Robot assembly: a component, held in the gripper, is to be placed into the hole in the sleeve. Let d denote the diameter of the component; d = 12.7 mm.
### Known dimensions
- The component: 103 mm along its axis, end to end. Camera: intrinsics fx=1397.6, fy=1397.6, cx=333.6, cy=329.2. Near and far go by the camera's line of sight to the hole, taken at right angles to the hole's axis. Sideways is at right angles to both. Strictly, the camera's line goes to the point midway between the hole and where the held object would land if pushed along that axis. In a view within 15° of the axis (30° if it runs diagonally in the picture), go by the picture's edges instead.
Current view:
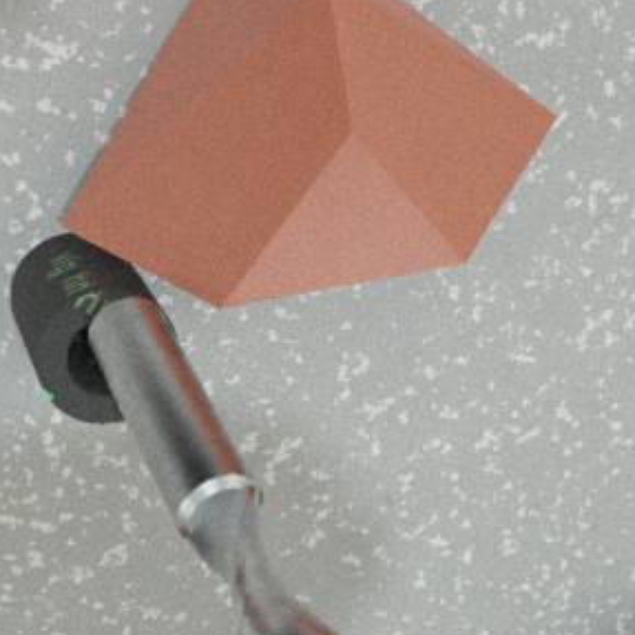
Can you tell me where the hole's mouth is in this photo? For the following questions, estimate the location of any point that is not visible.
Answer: [108, 358]

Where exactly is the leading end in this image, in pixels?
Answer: [124, 326]

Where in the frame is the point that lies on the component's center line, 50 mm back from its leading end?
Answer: [232, 534]

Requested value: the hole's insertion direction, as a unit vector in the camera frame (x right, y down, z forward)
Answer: [-0.33, -0.34, 0.88]

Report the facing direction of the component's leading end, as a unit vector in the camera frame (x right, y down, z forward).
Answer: [-0.40, -0.57, 0.72]

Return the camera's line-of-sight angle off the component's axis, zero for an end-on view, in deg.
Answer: 39.4°

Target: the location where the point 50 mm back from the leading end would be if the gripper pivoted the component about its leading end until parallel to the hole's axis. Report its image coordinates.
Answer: [202, 457]

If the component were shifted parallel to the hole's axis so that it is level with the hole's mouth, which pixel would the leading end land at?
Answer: [115, 311]

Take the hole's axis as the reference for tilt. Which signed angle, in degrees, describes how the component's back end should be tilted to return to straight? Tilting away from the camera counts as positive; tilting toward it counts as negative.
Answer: -16.1°

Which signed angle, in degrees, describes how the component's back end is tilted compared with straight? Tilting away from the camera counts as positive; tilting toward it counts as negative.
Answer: +16.1°

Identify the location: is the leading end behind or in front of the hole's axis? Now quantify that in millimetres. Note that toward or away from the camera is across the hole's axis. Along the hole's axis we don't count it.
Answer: In front, 6.8 mm

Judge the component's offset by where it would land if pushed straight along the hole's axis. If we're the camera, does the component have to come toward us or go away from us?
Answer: away from us
